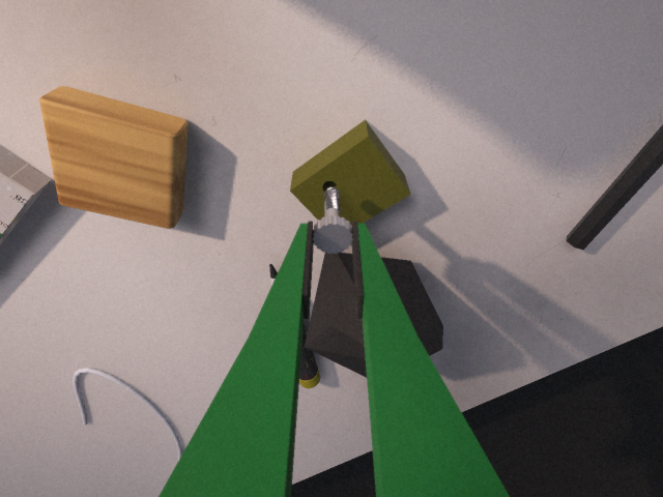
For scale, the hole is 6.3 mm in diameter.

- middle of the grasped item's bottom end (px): (332, 193)
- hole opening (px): (329, 187)
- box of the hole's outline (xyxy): [322, 180, 336, 193]
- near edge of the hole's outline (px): (329, 180)
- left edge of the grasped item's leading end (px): (324, 193)
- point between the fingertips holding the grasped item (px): (332, 232)
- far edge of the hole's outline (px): (329, 193)
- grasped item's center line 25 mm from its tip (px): (332, 234)
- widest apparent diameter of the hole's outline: 14 px
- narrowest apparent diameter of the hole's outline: 13 px
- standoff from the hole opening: 11 mm
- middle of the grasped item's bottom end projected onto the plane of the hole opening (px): (332, 179)
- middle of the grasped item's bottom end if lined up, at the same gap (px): (329, 201)
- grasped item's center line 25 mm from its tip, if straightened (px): (332, 230)

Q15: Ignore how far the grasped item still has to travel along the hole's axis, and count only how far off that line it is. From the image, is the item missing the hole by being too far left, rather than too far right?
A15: No

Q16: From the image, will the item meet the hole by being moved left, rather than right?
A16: Yes

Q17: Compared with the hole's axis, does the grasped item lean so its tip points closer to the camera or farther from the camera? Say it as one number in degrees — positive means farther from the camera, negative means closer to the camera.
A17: -4

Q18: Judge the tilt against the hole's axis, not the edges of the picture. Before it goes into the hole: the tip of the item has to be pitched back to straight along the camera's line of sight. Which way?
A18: Away from the lens

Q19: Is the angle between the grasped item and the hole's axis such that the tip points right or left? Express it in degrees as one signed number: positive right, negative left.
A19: -1

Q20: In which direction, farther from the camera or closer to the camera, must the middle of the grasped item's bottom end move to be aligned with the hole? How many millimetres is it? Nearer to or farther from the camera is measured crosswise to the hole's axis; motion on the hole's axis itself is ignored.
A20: farther, 4 mm
